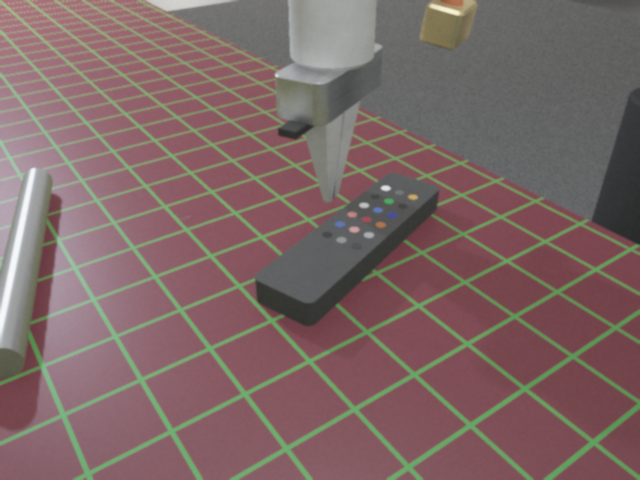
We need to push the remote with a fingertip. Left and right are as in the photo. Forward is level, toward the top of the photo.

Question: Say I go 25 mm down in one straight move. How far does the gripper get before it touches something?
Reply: About 9 mm
